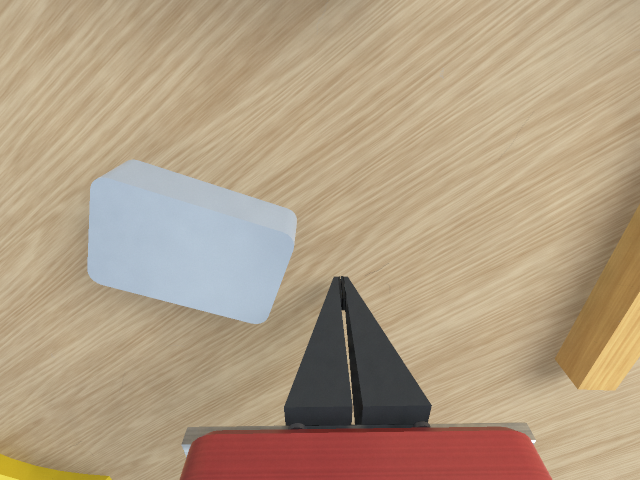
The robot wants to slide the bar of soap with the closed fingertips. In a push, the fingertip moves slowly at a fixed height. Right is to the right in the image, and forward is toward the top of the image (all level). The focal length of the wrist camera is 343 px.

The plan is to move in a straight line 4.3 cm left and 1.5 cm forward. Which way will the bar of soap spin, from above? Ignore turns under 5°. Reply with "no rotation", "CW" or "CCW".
no rotation

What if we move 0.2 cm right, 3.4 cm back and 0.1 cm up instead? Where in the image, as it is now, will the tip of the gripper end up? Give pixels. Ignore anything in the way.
(342, 332)

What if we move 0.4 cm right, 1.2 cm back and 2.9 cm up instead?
(351, 341)

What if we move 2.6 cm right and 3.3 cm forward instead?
(398, 224)
